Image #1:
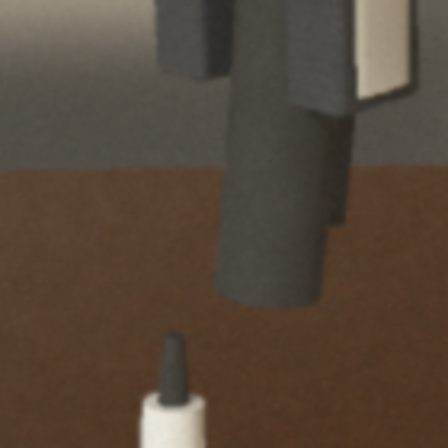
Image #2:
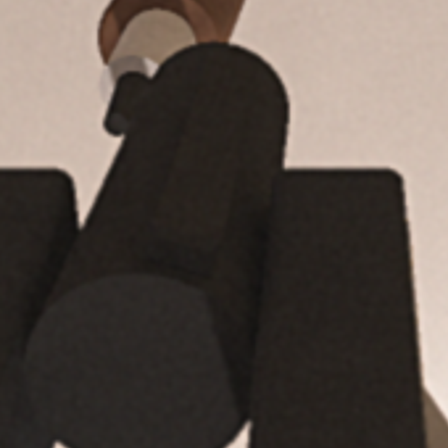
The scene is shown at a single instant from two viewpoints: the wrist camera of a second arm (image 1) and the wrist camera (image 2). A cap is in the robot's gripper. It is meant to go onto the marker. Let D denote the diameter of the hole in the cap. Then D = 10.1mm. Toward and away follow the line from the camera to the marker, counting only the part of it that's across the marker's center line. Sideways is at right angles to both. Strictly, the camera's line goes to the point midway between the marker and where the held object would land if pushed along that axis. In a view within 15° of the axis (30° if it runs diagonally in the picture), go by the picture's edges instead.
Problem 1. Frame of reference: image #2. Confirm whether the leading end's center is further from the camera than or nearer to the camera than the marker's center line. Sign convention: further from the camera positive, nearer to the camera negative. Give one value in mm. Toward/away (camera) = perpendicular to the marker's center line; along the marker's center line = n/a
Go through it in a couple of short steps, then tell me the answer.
Image #2: leading end at [217, 109], marker at [115, 125]
Image #1: leading end at [267, 293], marker at [174, 335]
Let g be the gap along the axis, d the offset away from image #2's camera, and s the offset to the right in image #2
s ≈ 8.3 mm
In image #2 it looks -5.6 mm out along the axis: 0.47 g + 0.88 d - 0.07 s = -5.6
In image #1 it looks 5.4 mm out along the axis: 0.95 g - 0.09 d - 0.31 s = 5.4
Solving: g = 7.5 mm, d = -9.7 mm
Final answer: -9.7

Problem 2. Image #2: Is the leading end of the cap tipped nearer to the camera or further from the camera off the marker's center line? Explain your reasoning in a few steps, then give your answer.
If it were straight, the cap would be seen about 25° from end-on
It's seen about 22° from end-on
Its tail end leans 25 - 22 = 3° nearer to the camera, so its leading end points further from the camera
Final answer: further

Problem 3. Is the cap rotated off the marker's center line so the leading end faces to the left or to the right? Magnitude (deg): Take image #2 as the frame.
left, 1°
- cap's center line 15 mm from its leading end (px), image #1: [278, 176]
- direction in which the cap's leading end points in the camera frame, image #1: [-0.05, 0.95, 0.30]
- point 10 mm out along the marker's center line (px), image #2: [91, 169]
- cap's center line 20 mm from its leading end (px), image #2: [191, 202]
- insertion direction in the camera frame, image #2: [0.05, -0.36, 0.93]
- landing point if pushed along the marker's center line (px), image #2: [228, 79]
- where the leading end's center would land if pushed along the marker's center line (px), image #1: [265, 349]

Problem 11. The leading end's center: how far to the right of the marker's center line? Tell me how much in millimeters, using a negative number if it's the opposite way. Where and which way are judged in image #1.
11.8
